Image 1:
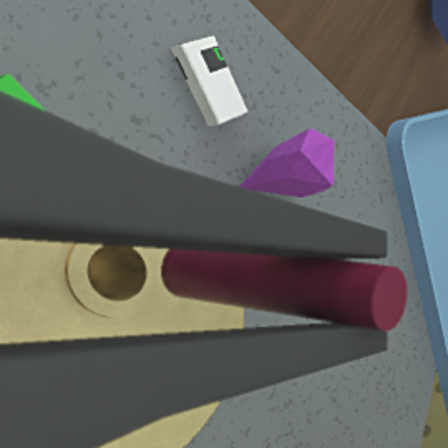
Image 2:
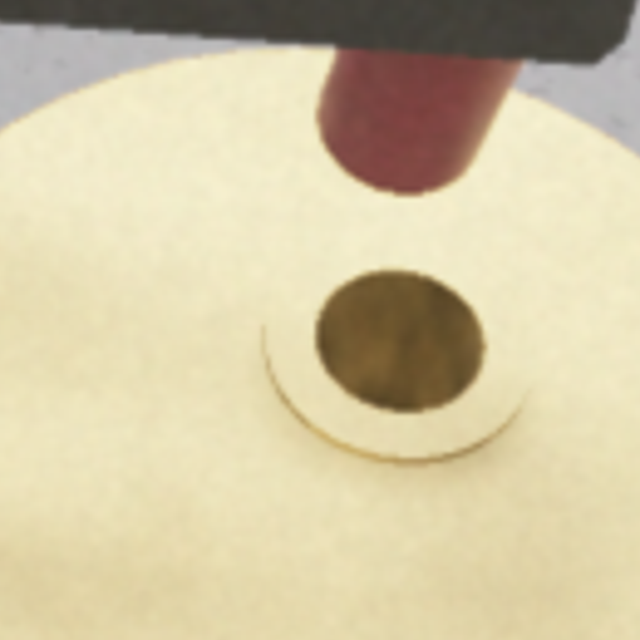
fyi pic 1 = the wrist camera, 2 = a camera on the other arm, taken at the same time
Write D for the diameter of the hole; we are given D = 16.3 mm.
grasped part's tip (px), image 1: (186, 269)
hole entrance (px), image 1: (118, 272)
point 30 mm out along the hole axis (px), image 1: (191, 270)
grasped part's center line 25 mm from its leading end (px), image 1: (267, 280)
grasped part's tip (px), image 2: (399, 121)
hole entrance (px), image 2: (400, 339)
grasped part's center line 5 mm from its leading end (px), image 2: (411, 92)
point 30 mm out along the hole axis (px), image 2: (440, 153)
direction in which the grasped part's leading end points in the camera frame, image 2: [-0.06, 0.47, 0.88]
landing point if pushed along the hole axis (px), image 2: (359, 331)
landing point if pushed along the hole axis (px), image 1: (103, 271)
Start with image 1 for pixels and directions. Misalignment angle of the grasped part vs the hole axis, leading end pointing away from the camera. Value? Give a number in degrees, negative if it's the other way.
-6
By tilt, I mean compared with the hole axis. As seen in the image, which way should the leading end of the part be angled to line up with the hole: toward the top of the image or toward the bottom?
bottom
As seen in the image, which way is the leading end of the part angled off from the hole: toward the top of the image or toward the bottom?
top
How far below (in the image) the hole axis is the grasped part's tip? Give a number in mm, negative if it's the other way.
0
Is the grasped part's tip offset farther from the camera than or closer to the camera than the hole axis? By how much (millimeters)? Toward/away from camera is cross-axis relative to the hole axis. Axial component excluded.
4 mm closer
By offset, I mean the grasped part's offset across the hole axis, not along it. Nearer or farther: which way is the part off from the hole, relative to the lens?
Nearer
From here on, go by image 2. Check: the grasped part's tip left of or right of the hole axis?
left
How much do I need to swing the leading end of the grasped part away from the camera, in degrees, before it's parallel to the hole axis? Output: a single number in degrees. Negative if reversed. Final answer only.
-7
